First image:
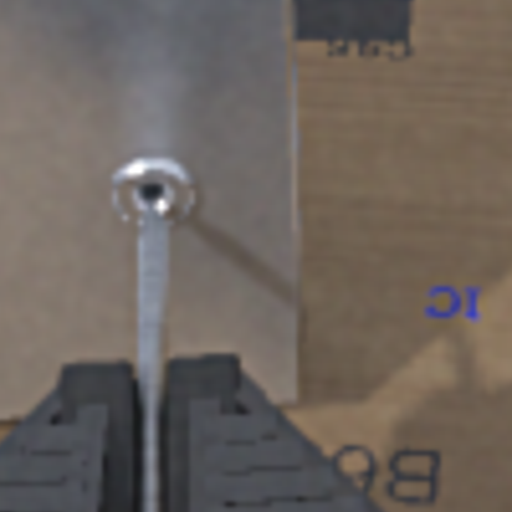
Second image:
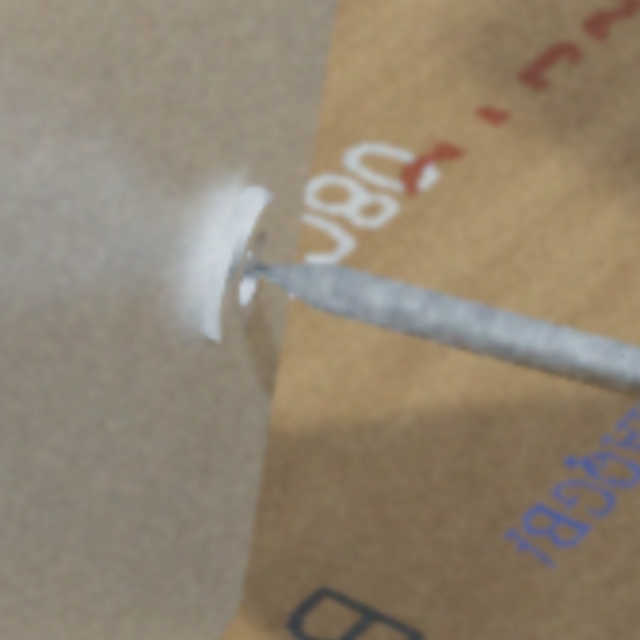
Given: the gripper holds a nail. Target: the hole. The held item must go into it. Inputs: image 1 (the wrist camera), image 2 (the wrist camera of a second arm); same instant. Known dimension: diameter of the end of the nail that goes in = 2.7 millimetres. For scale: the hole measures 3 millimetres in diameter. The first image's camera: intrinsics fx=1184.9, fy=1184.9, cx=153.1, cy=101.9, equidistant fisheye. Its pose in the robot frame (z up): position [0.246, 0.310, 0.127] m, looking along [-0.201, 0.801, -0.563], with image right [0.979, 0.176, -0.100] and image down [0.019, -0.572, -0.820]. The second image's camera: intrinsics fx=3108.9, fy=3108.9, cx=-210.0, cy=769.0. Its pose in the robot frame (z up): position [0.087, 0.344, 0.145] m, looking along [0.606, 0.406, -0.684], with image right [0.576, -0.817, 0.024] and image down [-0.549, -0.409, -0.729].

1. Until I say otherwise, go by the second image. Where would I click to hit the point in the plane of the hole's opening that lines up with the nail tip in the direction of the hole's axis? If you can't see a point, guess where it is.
(253, 267)
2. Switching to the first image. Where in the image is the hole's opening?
(152, 197)
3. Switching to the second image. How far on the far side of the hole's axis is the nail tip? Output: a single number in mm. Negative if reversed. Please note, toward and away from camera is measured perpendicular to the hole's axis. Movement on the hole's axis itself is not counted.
-0.1
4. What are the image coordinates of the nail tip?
(255, 268)
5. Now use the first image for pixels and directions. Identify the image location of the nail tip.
(152, 197)
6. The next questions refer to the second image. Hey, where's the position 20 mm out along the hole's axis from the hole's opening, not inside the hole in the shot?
(606, 366)
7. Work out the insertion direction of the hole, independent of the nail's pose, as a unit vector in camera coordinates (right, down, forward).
[-0.90, -0.31, 0.30]
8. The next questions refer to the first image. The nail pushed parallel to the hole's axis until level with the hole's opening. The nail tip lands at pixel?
(152, 196)
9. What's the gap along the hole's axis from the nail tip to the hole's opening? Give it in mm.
0.2 mm
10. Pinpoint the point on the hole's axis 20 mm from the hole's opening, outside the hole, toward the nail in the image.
(151, 332)
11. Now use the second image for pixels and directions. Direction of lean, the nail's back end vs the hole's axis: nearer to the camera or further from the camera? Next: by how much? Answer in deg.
0°
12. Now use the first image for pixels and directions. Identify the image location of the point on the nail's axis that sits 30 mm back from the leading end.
(152, 414)
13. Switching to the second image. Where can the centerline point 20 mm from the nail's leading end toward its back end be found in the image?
(609, 364)
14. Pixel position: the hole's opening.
(253, 268)
